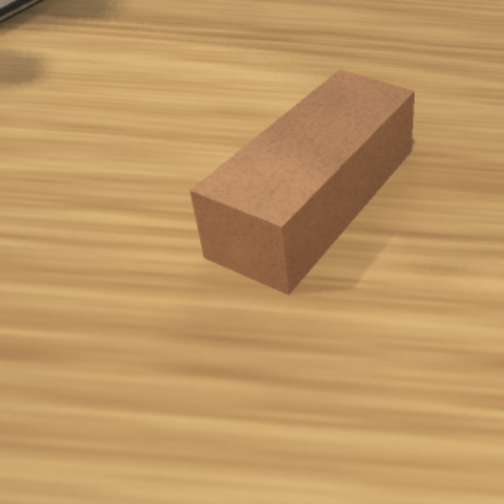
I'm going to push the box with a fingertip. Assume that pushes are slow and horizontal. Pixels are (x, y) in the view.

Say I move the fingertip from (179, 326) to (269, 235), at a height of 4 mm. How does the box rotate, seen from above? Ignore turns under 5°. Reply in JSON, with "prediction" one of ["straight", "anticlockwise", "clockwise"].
{"prediction": "straight"}
